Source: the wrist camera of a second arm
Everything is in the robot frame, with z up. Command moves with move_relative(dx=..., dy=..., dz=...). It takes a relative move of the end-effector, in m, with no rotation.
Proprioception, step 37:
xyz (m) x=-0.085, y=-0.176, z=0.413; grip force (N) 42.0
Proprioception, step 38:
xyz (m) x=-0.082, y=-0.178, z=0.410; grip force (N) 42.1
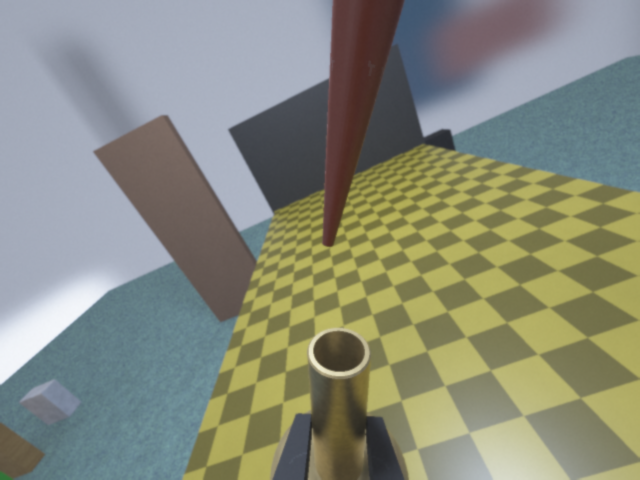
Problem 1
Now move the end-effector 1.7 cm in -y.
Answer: move_relative(dx=0.000, dy=-0.017, dz=0.000)

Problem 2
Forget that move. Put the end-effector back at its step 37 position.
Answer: move_relative(dx=-0.003, dy=0.002, dz=0.003)
